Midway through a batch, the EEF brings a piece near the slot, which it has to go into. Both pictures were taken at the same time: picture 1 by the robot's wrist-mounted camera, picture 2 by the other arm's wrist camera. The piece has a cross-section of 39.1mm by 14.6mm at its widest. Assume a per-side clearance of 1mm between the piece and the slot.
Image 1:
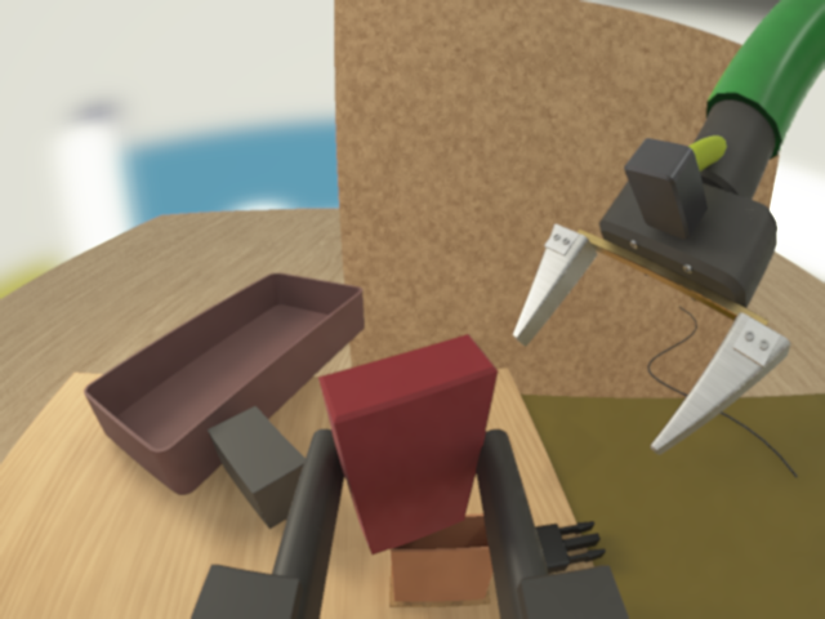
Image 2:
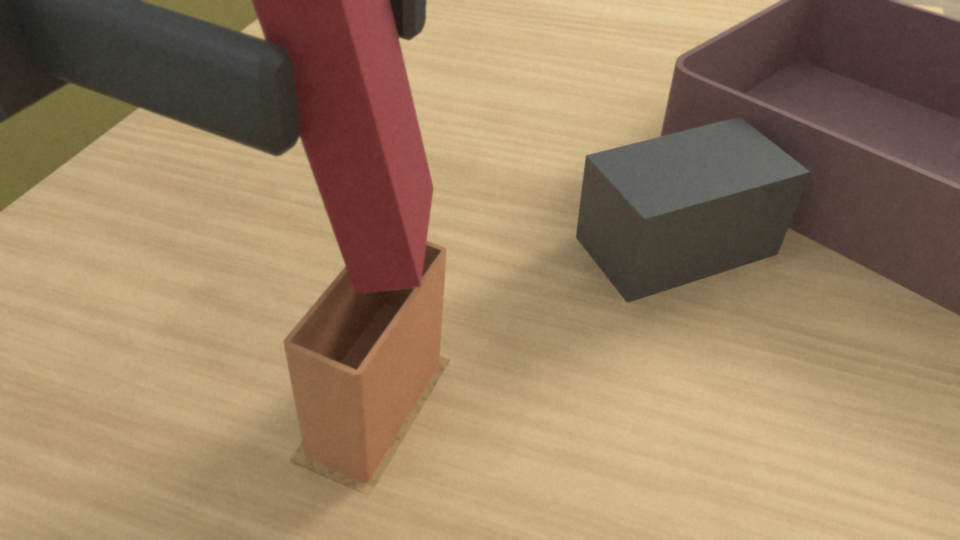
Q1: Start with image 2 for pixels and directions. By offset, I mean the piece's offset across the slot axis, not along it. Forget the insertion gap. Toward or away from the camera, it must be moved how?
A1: Toward the camera
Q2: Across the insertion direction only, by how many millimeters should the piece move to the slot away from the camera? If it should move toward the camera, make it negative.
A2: -11.4 mm
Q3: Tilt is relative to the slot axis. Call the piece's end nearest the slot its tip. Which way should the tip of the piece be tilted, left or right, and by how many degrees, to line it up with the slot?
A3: Left, 13 degrees
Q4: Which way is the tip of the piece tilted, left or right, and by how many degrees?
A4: Right, 13 degrees
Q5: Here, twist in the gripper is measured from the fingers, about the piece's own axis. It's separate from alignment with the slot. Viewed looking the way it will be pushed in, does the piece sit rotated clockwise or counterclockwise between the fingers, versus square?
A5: counterclockwise
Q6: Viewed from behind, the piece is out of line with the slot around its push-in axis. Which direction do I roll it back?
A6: Clockwise
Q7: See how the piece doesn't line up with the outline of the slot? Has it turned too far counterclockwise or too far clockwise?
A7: counterclockwise
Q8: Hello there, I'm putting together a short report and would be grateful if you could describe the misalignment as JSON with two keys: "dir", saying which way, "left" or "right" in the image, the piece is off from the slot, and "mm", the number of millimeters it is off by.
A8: {"dir": "right", "mm": 6.7}
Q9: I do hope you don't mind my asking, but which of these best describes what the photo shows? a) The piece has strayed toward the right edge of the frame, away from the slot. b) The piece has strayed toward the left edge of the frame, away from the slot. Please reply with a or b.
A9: a
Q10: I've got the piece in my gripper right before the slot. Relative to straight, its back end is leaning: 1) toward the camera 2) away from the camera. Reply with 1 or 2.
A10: 2
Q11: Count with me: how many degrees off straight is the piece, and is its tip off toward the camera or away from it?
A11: 8 degrees, toward the camera.
